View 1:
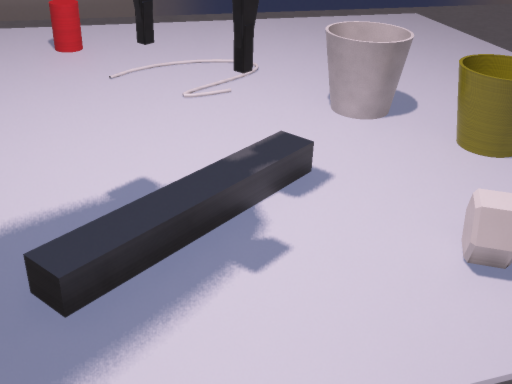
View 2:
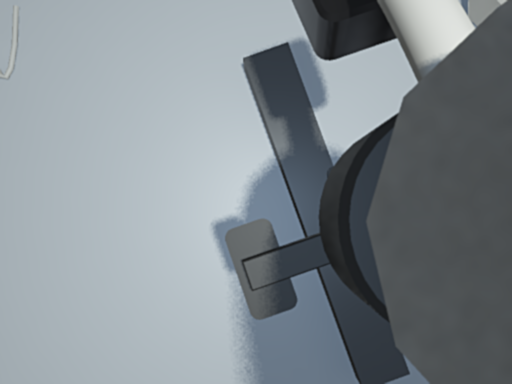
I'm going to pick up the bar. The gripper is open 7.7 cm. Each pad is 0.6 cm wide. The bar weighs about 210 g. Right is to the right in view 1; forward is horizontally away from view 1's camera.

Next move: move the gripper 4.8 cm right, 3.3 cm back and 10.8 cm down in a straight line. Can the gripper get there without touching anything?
No
